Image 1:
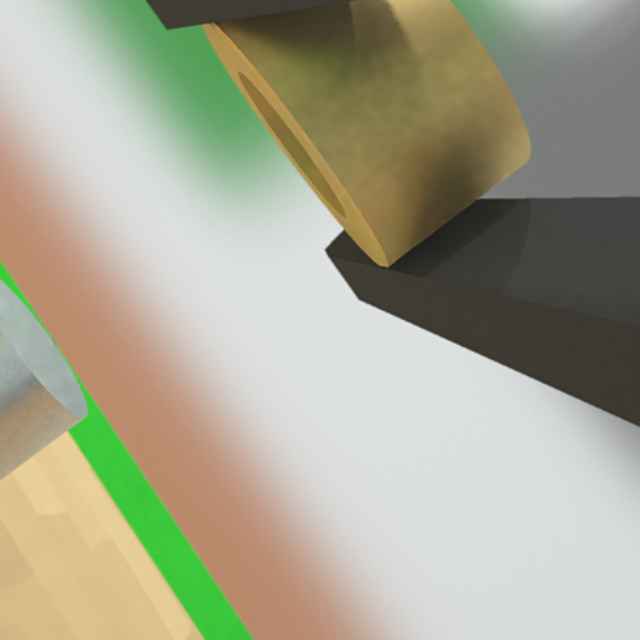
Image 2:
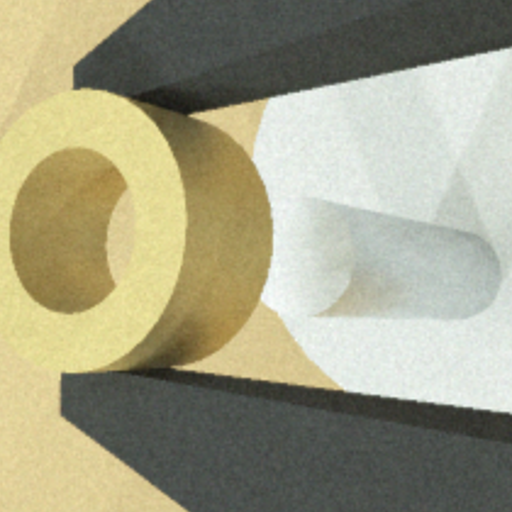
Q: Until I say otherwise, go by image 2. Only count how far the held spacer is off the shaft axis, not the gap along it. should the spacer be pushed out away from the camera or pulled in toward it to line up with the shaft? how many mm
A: pulled in toward the camera, 1.3 mm
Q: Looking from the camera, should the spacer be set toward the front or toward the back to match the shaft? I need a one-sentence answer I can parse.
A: It should be set toward the front.
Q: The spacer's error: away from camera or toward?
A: Away from the camera.
